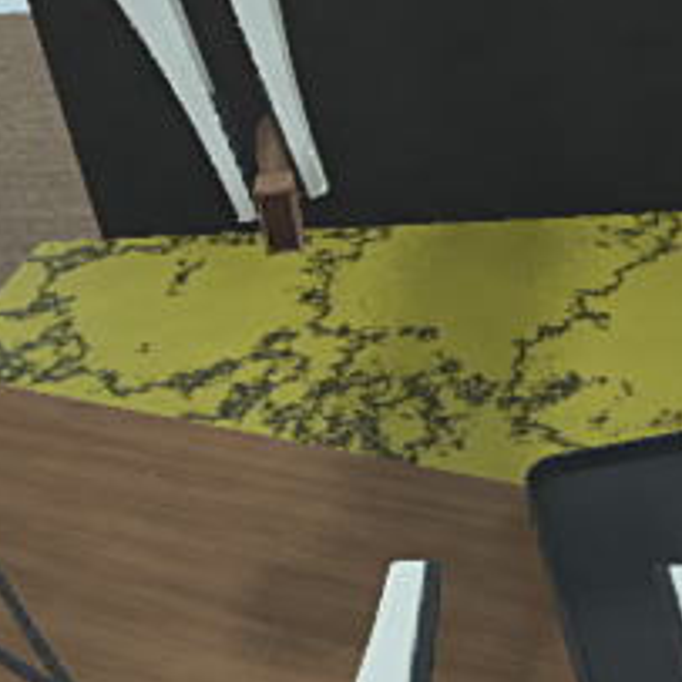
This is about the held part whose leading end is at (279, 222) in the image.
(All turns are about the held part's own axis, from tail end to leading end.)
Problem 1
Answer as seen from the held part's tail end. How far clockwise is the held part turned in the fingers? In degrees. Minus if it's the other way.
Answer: -15
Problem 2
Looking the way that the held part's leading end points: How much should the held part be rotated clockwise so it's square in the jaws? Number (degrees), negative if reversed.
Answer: +15
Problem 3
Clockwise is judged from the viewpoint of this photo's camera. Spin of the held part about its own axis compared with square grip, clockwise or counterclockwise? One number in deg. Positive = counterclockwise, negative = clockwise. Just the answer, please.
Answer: -15
